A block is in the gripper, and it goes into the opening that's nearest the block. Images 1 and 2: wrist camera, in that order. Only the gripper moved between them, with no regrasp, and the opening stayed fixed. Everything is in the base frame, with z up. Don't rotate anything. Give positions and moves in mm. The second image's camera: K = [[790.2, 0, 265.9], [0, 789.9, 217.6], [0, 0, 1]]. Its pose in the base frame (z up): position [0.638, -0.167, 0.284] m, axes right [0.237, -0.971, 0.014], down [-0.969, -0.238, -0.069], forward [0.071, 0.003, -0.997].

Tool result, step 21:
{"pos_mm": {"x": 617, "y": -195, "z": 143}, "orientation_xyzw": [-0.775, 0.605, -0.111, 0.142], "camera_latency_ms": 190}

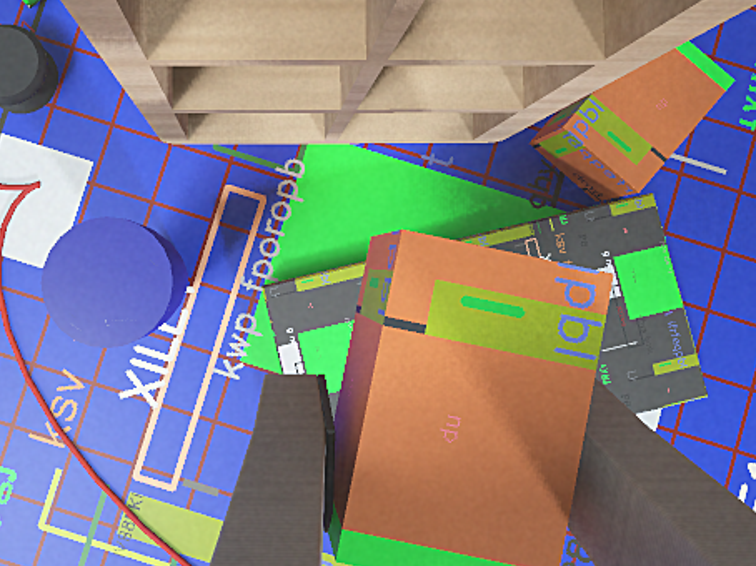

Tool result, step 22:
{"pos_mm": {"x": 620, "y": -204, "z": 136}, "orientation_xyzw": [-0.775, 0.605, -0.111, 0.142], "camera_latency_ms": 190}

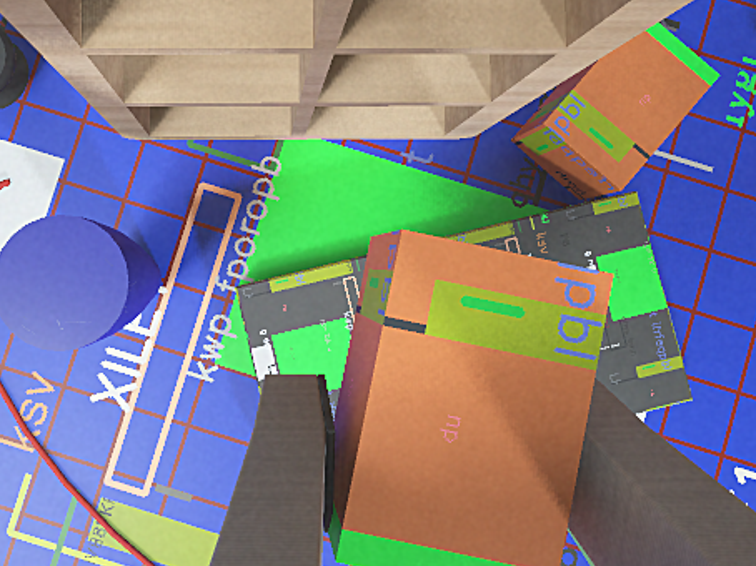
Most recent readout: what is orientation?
[-0.775, 0.605, -0.111, 0.142]
